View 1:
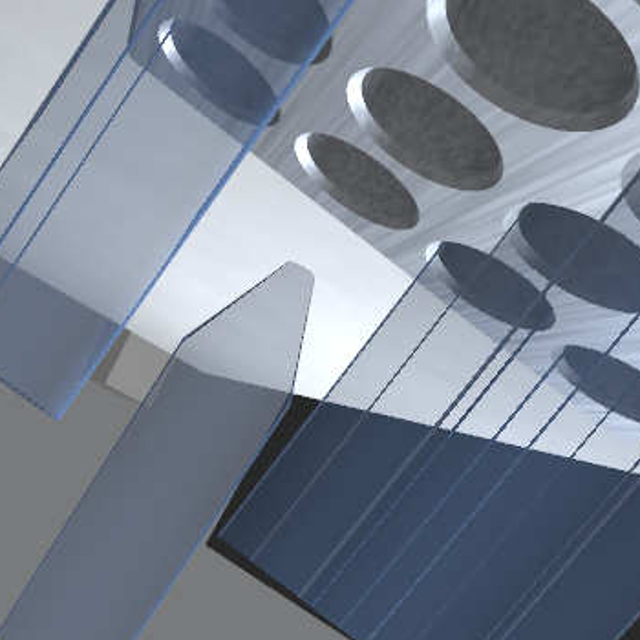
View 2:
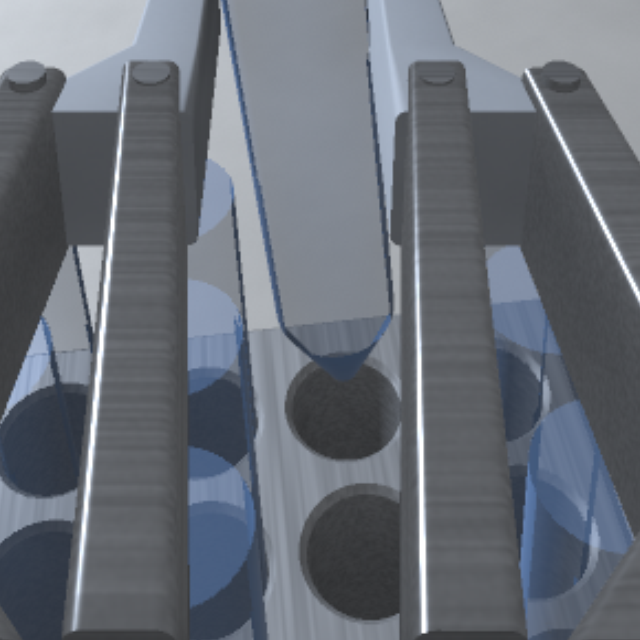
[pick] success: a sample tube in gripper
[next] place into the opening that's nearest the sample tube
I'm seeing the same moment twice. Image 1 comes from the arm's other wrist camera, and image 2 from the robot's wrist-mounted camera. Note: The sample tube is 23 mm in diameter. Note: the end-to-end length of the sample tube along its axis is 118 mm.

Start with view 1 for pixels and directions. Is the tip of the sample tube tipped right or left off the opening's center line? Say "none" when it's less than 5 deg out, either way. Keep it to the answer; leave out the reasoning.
none

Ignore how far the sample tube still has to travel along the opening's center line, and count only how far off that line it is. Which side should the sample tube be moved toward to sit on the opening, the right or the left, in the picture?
left

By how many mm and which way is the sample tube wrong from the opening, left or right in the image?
1.4 mm right

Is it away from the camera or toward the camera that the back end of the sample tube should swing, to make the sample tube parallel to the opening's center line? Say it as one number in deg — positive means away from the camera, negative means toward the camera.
+3

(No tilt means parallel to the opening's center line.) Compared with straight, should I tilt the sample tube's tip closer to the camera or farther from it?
Closer to the camera.

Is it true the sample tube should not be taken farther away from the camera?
No

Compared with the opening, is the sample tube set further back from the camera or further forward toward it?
Further forward
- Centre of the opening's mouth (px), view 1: [355, 182]
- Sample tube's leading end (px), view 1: [300, 271]
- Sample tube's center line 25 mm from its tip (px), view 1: [222, 392]
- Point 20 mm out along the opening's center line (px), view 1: [285, 278]
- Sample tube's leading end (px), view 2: [343, 368]
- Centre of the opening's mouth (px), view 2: [346, 404]
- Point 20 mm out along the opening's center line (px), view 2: [343, 341]
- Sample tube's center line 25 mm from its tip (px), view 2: [332, 289]
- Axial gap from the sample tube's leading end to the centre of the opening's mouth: 18.8 mm
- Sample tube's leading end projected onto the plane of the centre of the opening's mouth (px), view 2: [345, 427]
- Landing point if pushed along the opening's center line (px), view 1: [369, 178]
